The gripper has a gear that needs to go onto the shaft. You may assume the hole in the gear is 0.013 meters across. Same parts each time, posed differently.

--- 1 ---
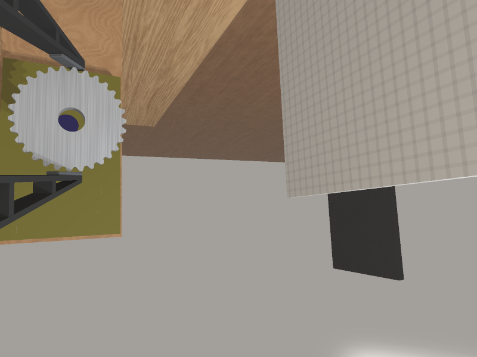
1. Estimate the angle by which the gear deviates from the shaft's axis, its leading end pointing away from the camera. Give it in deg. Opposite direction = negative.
8
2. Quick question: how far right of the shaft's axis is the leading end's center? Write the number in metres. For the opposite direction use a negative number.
0.0021
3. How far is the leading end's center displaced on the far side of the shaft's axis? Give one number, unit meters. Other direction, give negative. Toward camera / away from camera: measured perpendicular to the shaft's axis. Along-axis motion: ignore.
0.0004
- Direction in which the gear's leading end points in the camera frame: [-0.48, -0.02, 0.88]

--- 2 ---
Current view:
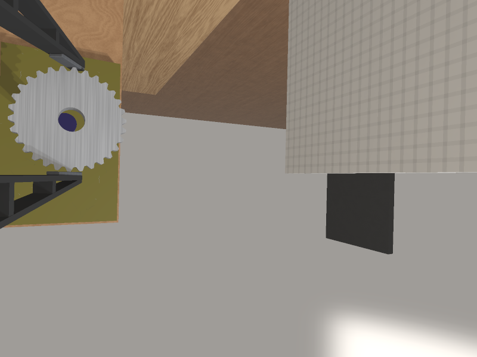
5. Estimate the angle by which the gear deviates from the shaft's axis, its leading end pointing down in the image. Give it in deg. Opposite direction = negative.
-1
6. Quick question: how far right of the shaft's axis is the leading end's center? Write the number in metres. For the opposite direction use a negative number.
0.0028
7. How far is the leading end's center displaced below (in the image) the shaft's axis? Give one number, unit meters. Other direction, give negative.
0.0003
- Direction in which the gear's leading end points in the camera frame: [-0.48, -0.02, 0.88]

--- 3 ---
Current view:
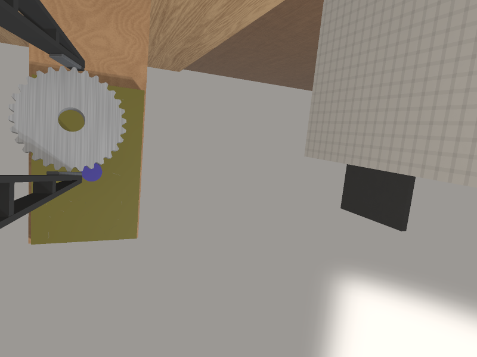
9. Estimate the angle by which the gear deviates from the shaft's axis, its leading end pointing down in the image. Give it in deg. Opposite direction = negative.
8
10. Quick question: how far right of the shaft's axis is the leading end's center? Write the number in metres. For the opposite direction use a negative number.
-0.0082
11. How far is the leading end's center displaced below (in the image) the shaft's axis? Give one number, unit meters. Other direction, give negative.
-0.0310
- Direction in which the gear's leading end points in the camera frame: [-0.48, -0.02, 0.88]

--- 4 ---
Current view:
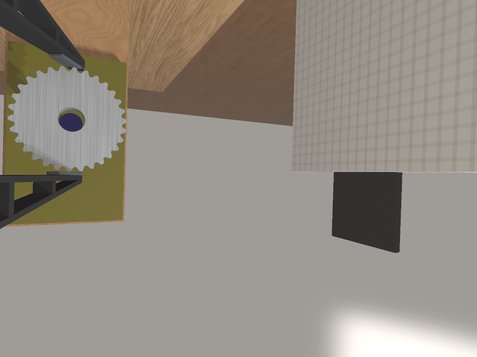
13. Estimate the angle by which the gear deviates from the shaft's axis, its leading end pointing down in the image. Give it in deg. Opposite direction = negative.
0
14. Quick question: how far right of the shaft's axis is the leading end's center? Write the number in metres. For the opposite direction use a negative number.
0.0000
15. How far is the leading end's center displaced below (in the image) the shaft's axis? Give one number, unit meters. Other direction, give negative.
0.0000
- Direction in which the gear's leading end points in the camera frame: [-0.48, -0.02, 0.88]

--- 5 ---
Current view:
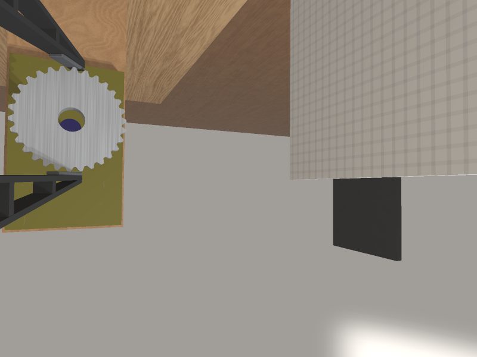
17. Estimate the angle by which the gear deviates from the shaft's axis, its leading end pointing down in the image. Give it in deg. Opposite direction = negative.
-2
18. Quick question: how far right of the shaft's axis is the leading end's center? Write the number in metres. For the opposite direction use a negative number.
0.0003
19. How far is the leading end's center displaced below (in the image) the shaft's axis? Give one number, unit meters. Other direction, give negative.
-0.0015
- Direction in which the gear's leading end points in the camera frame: [-0.48, -0.02, 0.88]

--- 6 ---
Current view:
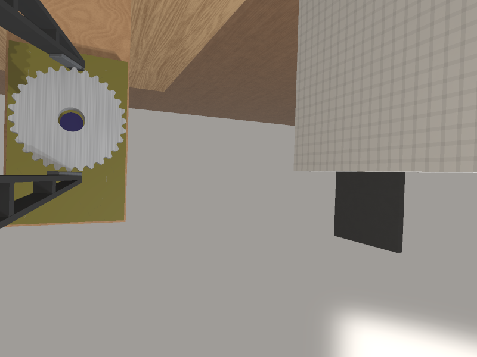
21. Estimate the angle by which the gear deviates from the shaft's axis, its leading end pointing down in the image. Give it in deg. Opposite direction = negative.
0
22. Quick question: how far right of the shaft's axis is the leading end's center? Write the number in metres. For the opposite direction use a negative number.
-0.0003
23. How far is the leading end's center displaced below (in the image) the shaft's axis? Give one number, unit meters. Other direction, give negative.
0.0000
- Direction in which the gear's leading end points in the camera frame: [-0.48, -0.02, 0.88]

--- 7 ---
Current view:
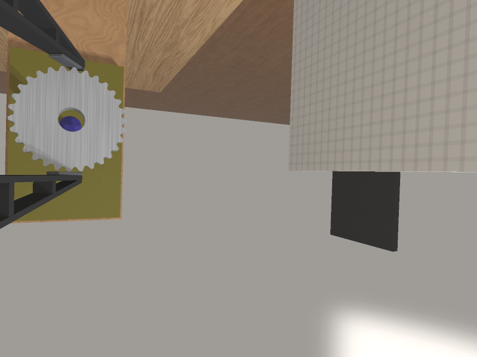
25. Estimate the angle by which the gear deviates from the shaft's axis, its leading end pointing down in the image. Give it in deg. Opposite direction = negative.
0
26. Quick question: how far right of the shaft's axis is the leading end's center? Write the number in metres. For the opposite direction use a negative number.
0.0001
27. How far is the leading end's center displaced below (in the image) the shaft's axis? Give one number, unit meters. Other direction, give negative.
0.0000
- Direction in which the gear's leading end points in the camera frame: [-0.48, -0.02, 0.88]

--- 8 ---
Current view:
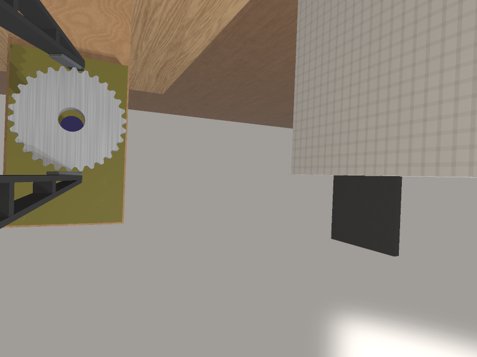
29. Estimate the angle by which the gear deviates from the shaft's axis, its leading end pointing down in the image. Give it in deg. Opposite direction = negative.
0
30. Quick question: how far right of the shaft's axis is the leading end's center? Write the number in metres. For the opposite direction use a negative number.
-0.0005
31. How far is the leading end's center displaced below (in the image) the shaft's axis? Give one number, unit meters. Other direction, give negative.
-0.0014
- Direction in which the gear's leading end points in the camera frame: [-0.48, -0.02, 0.88]
